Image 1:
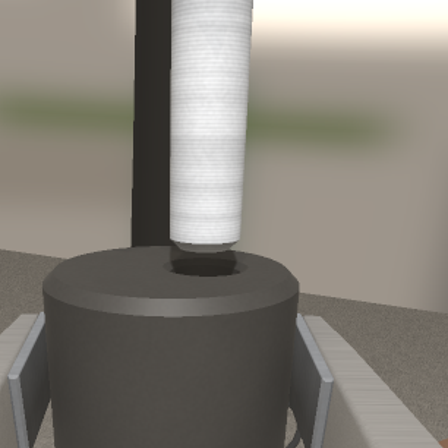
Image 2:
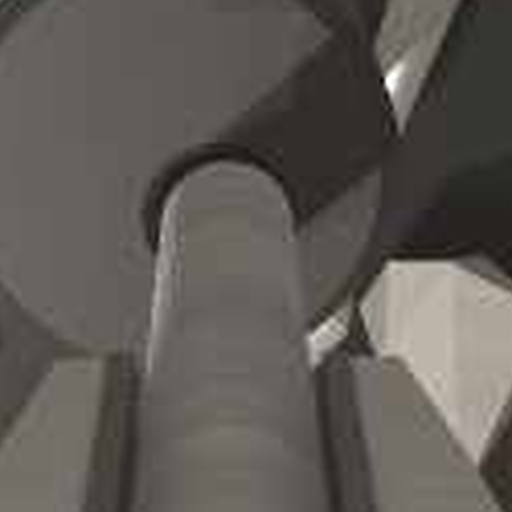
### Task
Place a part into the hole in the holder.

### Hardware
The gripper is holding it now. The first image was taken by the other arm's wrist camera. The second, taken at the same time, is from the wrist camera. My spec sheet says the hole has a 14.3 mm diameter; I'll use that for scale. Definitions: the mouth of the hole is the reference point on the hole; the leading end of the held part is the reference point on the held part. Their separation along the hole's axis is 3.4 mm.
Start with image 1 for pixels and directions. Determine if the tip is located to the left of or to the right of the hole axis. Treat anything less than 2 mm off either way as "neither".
neither
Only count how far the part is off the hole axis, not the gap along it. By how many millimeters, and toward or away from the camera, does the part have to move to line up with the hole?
1.4 mm toward the camera.
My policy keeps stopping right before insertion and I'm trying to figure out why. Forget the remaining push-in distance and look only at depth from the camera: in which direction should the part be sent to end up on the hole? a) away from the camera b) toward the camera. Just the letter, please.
b
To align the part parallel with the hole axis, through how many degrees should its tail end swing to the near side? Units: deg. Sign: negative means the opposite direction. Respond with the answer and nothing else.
0
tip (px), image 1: x=204, y=247
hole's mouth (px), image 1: x=205, y=266
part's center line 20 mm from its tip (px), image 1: x=207, y=139
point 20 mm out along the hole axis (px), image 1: x=208, y=159
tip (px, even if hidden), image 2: x=227, y=219
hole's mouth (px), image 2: x=218, y=217
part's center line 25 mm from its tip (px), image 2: x=227, y=305
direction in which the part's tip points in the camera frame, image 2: [0.02, -0.47, 0.88]
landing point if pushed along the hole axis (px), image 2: x=227, y=208
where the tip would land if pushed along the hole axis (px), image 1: x=203, y=265
